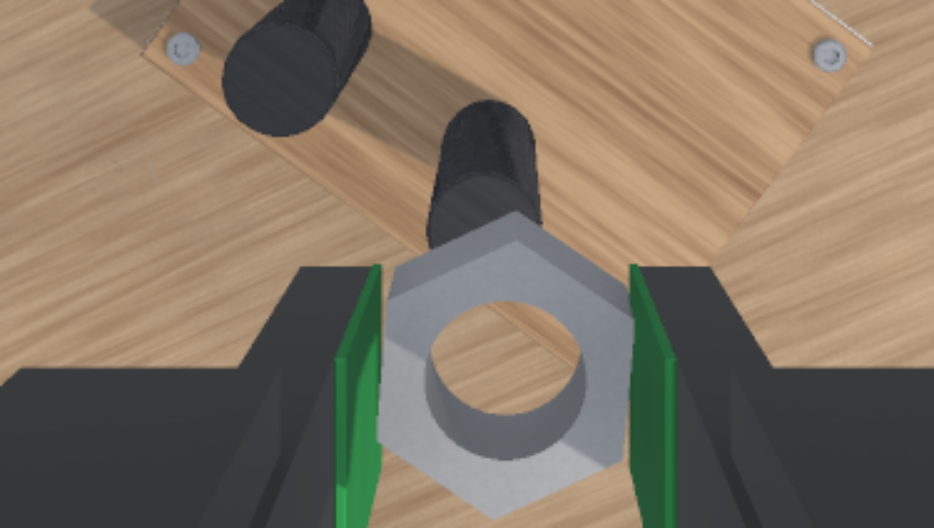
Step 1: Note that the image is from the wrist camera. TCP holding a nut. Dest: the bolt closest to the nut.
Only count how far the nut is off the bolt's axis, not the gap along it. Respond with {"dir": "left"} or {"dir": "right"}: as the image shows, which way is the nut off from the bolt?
{"dir": "right"}
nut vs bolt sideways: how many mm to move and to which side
3.0 mm, left
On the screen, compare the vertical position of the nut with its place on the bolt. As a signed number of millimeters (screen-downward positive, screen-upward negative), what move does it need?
-2.3 mm
